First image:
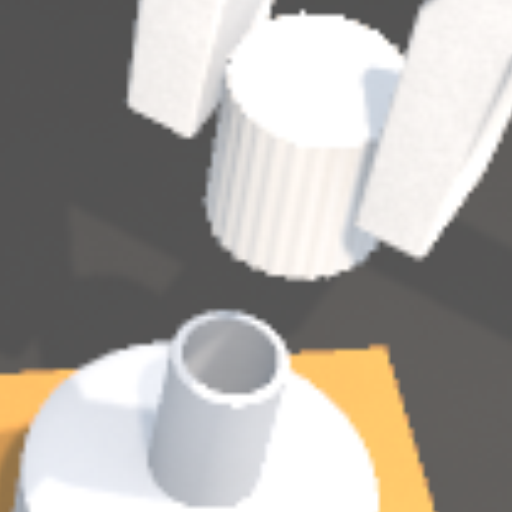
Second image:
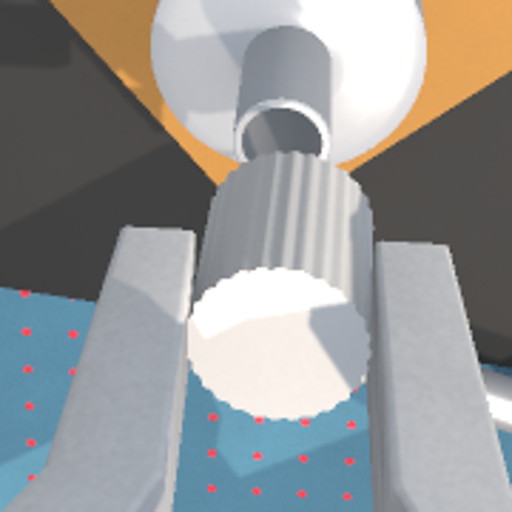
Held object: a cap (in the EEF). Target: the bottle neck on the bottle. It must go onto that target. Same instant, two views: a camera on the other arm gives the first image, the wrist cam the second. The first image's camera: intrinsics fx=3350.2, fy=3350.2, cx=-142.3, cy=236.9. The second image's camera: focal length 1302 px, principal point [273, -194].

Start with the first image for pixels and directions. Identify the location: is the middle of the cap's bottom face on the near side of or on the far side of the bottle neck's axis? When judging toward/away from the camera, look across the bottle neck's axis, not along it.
far side
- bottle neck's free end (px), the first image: [230, 356]
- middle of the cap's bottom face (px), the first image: [294, 211]
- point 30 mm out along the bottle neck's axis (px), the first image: [277, 162]
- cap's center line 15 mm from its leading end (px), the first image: [315, 106]
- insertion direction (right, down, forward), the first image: [-0.06, 0.64, 0.76]
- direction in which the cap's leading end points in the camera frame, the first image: [-0.03, 0.66, 0.75]
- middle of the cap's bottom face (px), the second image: [291, 221]
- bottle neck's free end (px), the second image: [281, 143]
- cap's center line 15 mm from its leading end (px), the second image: [280, 318]
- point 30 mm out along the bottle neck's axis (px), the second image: [270, 311]
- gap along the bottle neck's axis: 20 mm
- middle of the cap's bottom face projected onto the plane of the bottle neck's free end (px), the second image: [296, 117]
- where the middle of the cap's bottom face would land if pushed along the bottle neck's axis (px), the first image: [261, 339]
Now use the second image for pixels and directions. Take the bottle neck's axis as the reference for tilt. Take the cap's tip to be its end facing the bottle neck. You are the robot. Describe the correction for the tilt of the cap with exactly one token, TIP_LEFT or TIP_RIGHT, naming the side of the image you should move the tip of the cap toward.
TIP_LEFT
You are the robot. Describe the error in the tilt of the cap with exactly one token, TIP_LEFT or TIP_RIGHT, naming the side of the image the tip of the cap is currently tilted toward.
TIP_RIGHT
